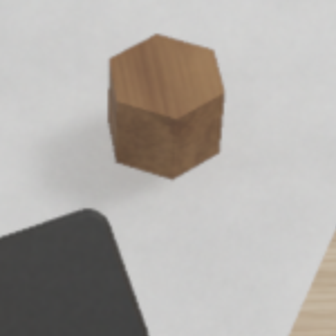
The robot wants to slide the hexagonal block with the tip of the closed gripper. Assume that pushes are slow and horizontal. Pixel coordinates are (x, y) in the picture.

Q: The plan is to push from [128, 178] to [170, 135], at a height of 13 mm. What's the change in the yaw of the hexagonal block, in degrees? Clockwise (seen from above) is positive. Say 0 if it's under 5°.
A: -28
